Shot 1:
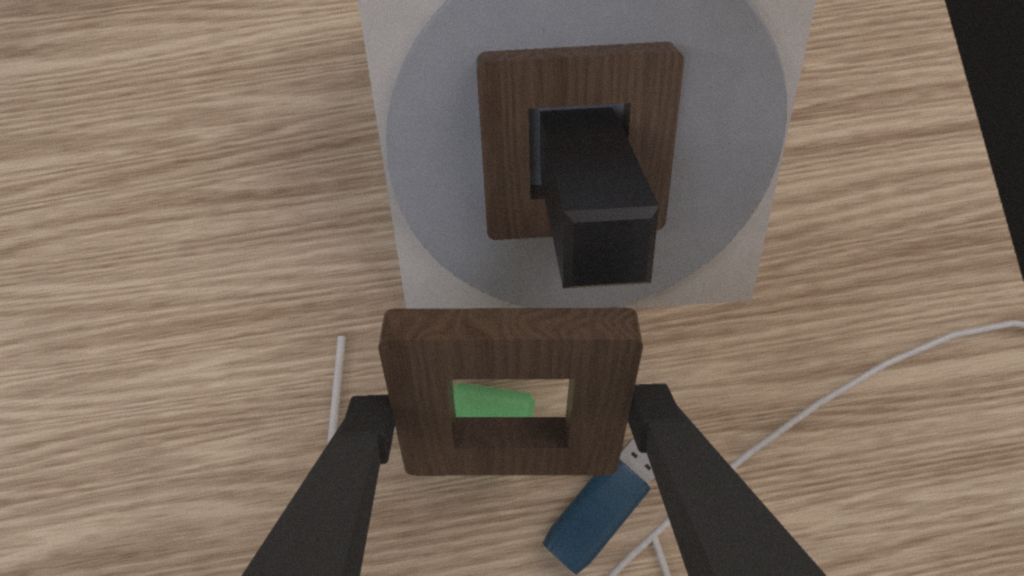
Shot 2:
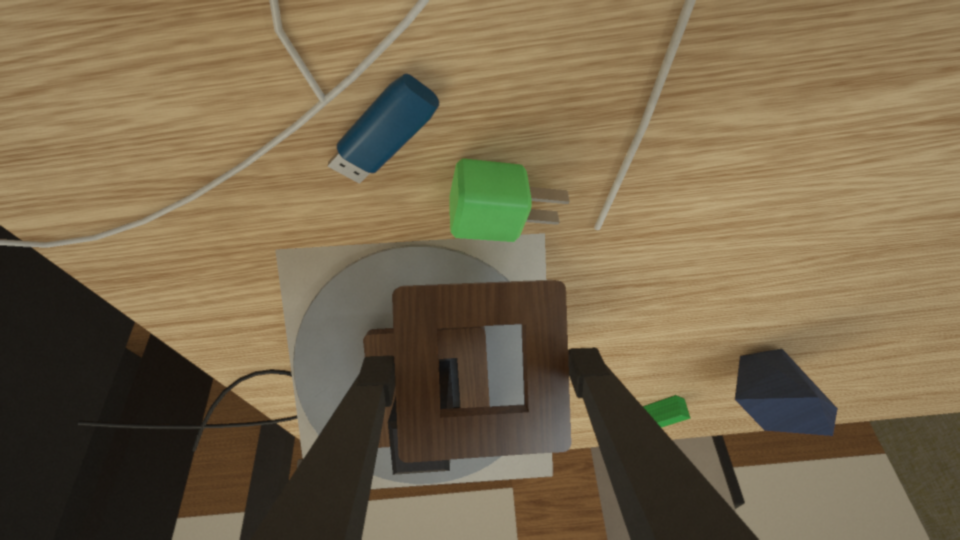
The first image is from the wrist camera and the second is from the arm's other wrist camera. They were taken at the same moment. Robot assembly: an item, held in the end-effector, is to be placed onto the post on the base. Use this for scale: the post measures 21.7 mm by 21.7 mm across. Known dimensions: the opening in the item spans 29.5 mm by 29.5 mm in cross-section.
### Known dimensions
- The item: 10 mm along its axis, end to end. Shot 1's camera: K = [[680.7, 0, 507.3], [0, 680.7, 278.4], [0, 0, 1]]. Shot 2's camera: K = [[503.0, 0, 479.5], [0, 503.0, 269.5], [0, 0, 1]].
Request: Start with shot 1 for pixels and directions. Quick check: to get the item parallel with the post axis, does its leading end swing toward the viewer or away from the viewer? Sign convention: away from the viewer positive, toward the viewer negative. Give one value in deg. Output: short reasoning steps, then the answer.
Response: Leading end at [510, 384]
10 mm back along its center line: [510, 417]
If it were straight, that would be at [513, 413]
The difference has a component of 4.4 px away from the viewer
At about 2.89 px/mm, that's 4.4 / 2.89 = 1.5 mm
Its rear end leans asin(1.5 / 10) = 9° that way, so its leading end points toward the viewer
Answer: 9

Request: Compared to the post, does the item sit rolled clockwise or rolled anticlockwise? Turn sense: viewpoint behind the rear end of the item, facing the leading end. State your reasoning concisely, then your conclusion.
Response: Across its leading end, its midline runs from [397, 384] to [624, 383]
Matched to the post, that would run from [397, 386] to [624, 381]
So it's rolled about 2° clockwise
Answer: Clockwise

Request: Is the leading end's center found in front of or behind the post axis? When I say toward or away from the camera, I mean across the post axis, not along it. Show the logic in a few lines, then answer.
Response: Shot 1: leading end at [510, 384], post at [610, 253]
Shot 2: leading end at [480, 364], post at [418, 449]
Let g be the gap along the axis, d the offset away from shot 1's camera, and s the offset to the right in shot 1
s ≈ -29.5 mm
In shot 1 it looks 24.0 mm out along the axis: 0.58 g + 0.81 d + 0.13 s = 24.0
In shot 2 it looks -30.3 mm out along the axis: 0.51 g - 0.8 d + 0.31 s = -30.3
Solving: g = 5.9 mm, d = 30.2 mm
Answer: Behind

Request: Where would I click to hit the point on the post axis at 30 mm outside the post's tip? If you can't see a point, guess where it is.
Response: [637, 336]

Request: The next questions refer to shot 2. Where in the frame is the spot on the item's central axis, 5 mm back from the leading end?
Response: [482, 367]

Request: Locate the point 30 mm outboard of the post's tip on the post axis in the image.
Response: [410, 500]

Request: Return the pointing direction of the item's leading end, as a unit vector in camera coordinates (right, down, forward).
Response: [-0.08, -0.02, 1.00]

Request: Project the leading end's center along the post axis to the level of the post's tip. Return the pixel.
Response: [480, 358]

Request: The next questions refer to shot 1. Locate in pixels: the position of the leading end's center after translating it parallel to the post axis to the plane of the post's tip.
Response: [509, 367]

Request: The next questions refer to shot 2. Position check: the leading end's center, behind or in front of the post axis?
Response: In front

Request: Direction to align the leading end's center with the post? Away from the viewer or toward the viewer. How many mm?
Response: 36.9 mm away

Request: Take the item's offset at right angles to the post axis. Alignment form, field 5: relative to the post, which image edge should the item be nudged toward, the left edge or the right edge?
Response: Left edge

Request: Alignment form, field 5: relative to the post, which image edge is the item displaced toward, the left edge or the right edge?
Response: Right edge
